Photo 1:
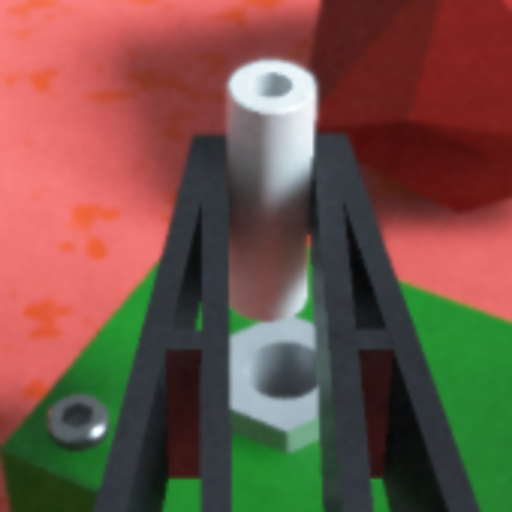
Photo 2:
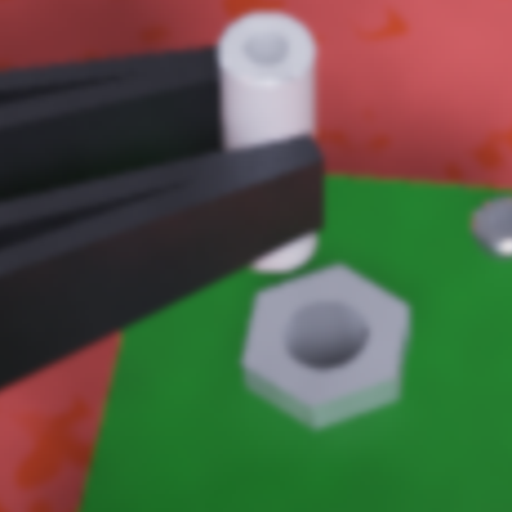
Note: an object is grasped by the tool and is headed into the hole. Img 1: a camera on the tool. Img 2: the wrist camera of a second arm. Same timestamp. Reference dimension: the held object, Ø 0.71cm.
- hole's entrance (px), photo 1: [285, 370]
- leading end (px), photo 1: [266, 294]
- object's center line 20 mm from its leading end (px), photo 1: [271, 113]
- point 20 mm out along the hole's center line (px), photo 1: [281, 215]
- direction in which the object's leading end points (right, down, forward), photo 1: [0.00, 0.77, 0.64]
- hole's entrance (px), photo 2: [325, 335]
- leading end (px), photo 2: [273, 235]
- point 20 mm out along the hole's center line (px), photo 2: [305, 183]
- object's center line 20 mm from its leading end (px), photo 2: [267, 73]
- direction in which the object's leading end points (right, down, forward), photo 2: [-0.04, 0.55, 0.83]
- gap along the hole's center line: 13.2 mm
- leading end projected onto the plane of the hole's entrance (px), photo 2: [287, 333]
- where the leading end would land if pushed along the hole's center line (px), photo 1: [270, 394]
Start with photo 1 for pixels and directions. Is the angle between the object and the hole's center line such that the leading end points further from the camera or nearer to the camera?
nearer
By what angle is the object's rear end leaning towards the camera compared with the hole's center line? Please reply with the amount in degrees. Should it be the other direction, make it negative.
-4
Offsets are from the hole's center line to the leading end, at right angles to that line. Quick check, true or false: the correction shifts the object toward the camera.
False
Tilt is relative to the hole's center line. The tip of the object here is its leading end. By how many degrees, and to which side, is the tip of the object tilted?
2° to the left
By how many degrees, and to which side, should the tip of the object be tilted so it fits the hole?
2° to the right
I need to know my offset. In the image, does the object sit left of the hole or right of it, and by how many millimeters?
Left of it, 1.5 mm
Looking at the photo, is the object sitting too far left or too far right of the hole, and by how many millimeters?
Too far left, 1.5 mm
